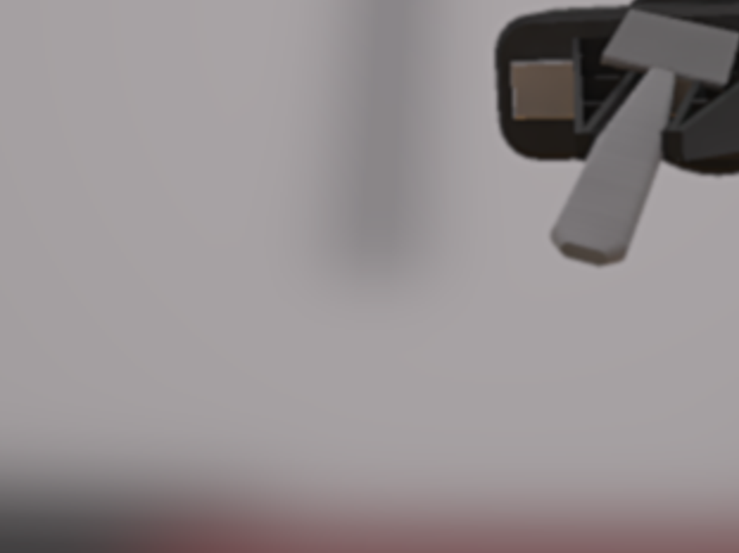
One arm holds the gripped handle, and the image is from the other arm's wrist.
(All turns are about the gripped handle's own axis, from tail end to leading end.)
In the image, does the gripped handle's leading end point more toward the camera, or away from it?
toward
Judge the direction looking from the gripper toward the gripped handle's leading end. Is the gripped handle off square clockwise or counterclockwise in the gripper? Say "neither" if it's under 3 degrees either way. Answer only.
counterclockwise
